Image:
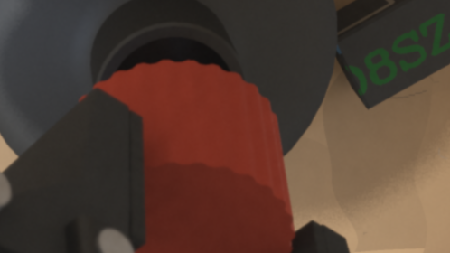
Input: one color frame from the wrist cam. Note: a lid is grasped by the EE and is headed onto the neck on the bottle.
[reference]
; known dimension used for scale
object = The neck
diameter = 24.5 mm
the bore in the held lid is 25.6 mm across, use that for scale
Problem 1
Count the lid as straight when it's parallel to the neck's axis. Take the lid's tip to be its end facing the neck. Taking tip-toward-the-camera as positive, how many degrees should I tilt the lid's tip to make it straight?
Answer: -18 degrees

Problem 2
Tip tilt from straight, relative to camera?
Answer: 18° toward the camera.

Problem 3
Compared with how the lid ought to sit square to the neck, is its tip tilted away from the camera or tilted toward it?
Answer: Toward it

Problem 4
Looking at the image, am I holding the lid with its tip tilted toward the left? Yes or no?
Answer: No

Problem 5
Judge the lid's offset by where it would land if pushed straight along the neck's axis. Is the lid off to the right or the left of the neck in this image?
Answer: The left

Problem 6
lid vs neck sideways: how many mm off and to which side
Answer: 1.8 mm, left

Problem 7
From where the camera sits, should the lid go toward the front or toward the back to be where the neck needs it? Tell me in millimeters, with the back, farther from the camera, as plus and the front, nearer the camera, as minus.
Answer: -1.3 mm

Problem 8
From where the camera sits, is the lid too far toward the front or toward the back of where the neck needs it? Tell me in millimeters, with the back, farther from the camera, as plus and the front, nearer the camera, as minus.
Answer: +1.3 mm

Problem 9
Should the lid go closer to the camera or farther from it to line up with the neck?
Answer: Closer
